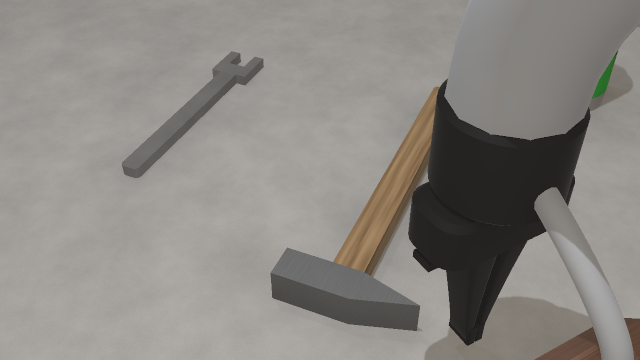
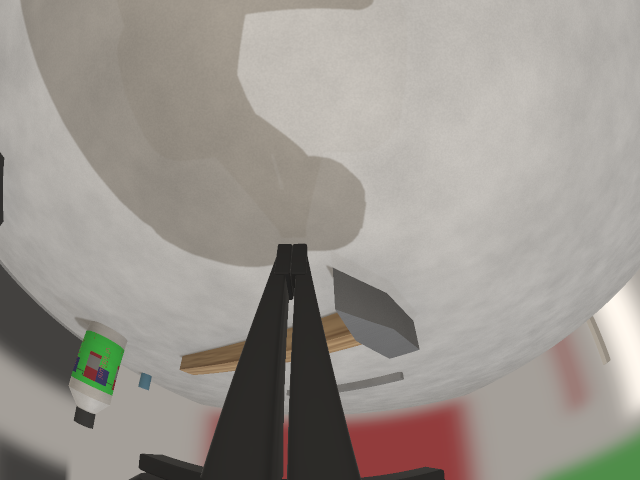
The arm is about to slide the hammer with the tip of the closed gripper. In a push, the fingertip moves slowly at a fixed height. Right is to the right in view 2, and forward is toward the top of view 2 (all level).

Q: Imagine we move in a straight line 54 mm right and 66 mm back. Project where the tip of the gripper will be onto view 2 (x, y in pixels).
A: (384, 322)

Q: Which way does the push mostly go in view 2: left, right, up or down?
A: right

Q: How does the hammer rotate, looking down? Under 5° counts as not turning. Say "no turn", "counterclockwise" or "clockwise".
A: clockwise

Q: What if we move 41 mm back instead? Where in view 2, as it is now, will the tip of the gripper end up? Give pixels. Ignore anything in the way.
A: (299, 305)

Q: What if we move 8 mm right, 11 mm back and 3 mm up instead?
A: (312, 279)
